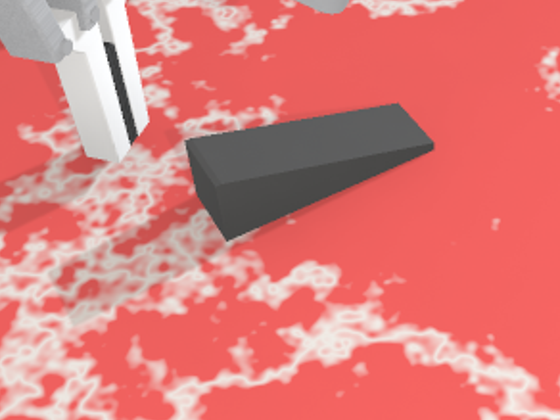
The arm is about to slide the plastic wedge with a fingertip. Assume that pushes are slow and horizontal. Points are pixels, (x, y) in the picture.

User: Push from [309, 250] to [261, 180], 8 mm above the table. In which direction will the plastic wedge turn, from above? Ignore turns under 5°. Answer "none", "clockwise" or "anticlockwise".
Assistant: clockwise

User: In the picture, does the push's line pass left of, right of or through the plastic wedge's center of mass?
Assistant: Left of it

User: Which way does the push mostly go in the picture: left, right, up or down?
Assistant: up
